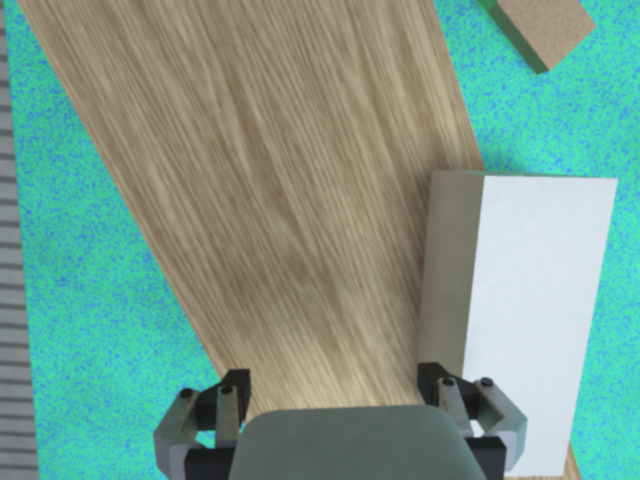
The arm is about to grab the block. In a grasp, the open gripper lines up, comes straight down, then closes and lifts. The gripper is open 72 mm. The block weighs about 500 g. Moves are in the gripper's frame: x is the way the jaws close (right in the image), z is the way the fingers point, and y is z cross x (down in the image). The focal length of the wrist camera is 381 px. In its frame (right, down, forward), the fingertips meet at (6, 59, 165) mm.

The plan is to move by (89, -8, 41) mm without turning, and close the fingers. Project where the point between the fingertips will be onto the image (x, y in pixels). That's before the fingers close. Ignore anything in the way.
(492, 314)

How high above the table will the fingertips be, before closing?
34 mm

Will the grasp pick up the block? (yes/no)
yes

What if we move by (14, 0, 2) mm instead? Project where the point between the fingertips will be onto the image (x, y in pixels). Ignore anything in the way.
(366, 373)

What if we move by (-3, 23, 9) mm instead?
(327, 411)
